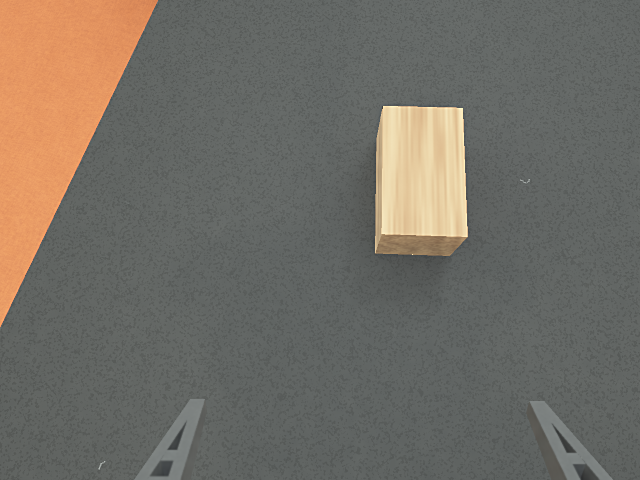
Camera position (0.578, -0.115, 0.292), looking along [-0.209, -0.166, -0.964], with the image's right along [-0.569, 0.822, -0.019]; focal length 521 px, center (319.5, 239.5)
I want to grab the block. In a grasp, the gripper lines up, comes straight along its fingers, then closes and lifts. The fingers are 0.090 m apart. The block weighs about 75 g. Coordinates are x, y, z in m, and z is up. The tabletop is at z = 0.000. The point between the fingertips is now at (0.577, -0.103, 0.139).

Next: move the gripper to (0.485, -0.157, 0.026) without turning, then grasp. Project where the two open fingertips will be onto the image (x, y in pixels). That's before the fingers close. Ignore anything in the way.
(279, 192) and (445, 192)

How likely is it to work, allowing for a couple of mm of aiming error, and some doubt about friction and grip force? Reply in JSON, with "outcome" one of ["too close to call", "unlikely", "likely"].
{"outcome": "unlikely"}

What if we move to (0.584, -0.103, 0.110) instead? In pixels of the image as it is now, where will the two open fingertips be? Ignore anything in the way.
(212, 419) and (485, 421)

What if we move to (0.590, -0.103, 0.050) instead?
(234, 422) and (439, 423)
